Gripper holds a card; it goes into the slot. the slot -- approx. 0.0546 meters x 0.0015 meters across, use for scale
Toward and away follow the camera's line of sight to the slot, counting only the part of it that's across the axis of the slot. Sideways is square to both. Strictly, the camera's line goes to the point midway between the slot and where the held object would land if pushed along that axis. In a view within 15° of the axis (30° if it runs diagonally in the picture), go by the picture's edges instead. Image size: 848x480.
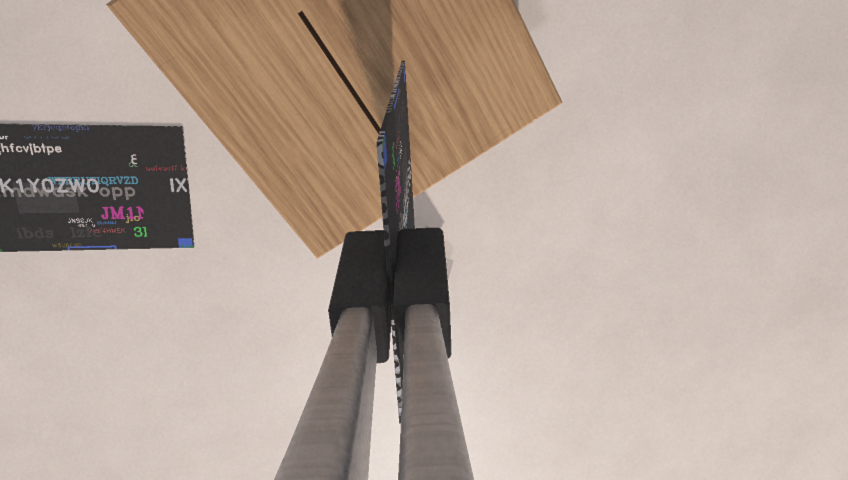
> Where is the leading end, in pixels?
(409, 154)
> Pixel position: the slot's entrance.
(355, 94)
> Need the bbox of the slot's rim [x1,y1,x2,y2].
[299, 13, 403, 166]
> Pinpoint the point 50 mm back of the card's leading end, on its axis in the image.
(401, 218)
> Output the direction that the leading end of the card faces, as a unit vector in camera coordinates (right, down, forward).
[0.01, -0.41, 0.91]
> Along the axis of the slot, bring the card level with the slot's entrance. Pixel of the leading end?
(402, 142)
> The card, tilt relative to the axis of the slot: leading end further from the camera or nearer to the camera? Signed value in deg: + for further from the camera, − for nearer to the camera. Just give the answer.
8
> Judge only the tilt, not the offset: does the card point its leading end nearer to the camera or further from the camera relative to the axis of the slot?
further
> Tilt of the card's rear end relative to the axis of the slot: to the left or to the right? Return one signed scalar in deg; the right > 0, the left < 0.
-10
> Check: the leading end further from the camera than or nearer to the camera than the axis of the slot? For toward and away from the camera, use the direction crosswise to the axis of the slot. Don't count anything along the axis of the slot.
further
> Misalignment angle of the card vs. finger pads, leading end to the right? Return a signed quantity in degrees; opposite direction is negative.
1
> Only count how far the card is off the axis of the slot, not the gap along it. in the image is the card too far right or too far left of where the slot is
too far right
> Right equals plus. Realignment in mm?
-6.9 mm
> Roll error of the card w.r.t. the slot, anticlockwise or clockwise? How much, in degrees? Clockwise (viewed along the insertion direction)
clockwise, 28°
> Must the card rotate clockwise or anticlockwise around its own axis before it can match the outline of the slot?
anticlockwise
